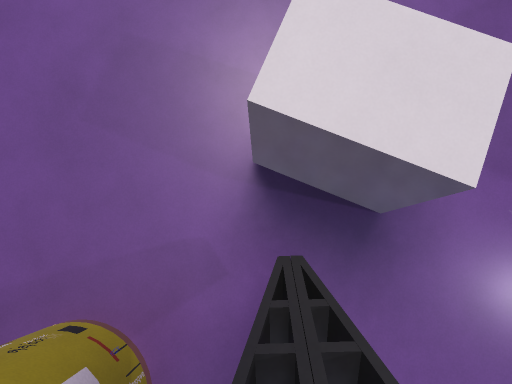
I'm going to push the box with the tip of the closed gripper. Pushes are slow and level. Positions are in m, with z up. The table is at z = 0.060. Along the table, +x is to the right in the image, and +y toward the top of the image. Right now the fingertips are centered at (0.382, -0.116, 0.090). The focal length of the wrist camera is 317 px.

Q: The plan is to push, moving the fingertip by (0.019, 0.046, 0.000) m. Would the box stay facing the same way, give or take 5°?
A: Yes.
